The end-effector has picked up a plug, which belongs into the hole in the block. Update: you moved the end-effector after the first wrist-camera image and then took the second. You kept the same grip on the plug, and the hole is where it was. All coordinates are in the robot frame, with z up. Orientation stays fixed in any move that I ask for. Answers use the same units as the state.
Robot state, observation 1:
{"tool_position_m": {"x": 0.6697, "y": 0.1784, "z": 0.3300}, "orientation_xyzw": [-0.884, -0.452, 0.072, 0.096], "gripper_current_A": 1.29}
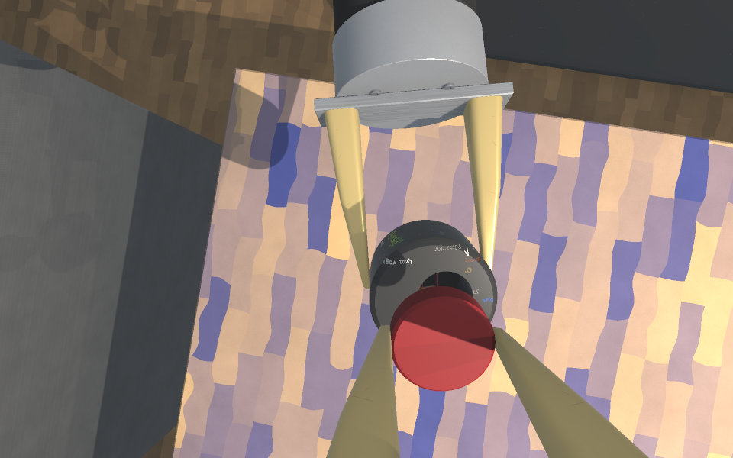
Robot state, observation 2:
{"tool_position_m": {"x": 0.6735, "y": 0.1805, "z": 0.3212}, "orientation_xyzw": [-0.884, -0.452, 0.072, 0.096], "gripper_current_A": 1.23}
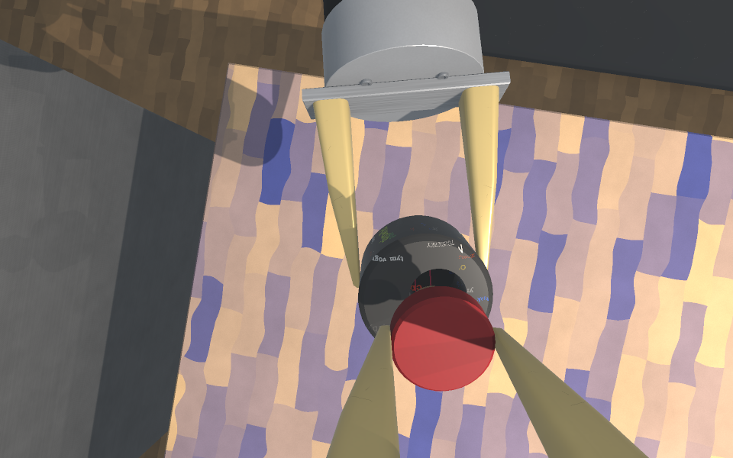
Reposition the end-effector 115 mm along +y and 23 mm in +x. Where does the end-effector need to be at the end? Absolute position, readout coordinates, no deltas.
{"x": 0.6965, "y": 0.2955, "z": 0.3212}
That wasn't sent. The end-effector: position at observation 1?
{"x": 0.6697, "y": 0.1784, "z": 0.3300}
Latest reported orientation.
[-0.884, -0.452, 0.072, 0.096]
